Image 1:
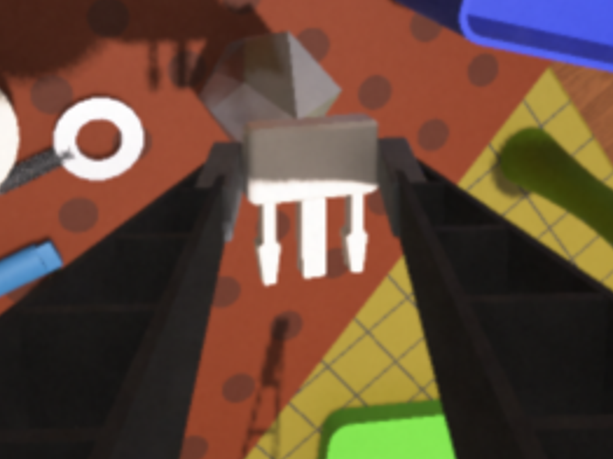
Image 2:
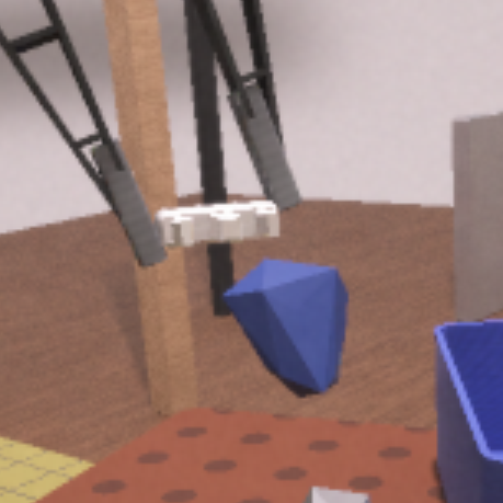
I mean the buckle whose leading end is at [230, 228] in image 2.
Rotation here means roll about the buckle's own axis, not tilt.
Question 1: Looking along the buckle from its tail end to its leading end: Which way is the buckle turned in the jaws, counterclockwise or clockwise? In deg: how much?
16° counterclockwise

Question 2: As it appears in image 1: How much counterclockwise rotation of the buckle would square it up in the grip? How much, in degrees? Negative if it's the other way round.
-16

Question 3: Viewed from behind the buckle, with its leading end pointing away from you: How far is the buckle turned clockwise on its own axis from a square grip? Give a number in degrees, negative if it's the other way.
-16
